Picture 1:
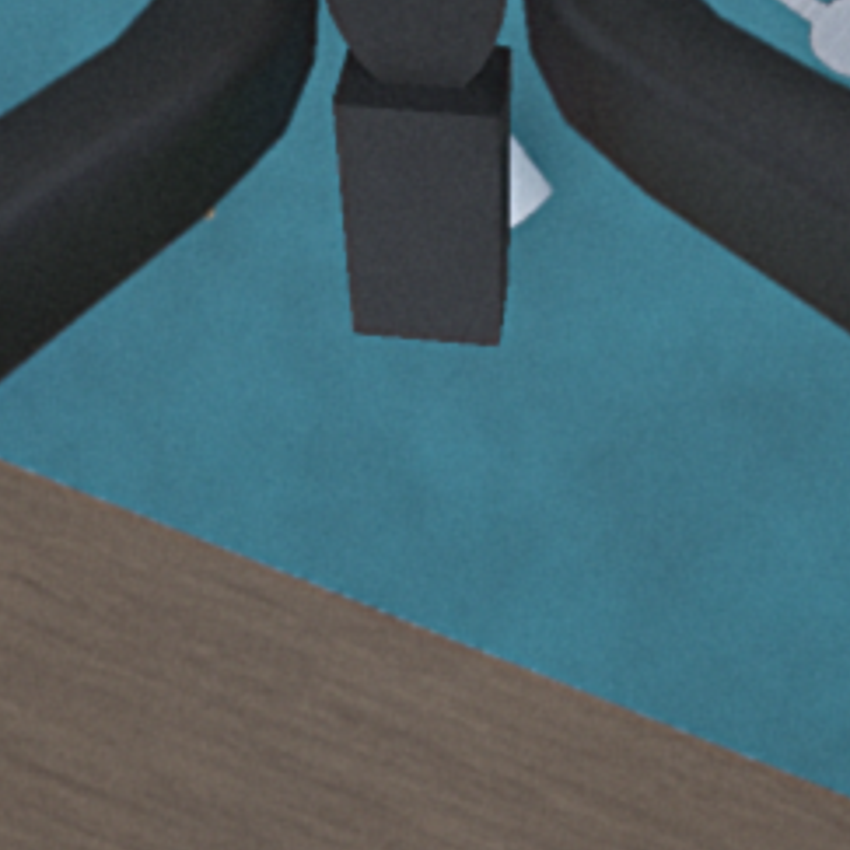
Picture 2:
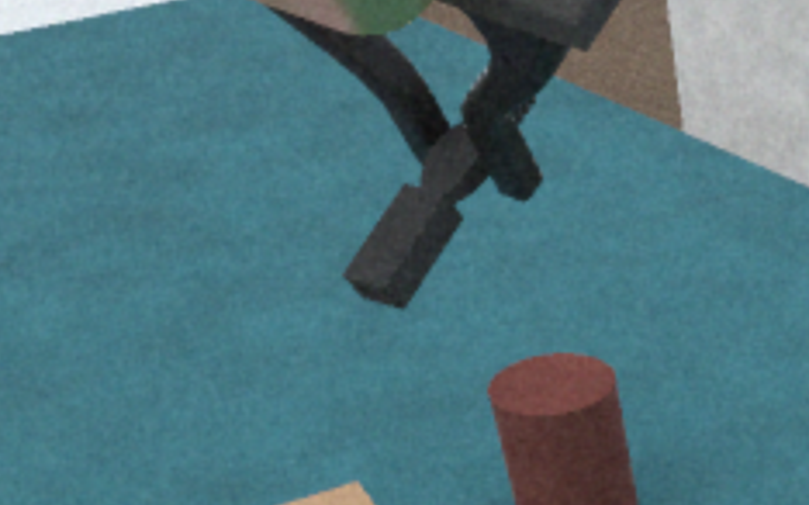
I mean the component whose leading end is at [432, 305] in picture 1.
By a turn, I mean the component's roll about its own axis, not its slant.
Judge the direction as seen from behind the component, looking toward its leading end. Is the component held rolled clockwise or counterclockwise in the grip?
clockwise
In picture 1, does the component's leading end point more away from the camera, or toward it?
away
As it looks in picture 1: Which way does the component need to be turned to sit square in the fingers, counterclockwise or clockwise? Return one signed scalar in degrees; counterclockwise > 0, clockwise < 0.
+10
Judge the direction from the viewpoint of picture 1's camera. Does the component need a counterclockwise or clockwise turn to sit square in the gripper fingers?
counterclockwise
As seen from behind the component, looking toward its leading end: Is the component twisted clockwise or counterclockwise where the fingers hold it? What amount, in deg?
10° clockwise
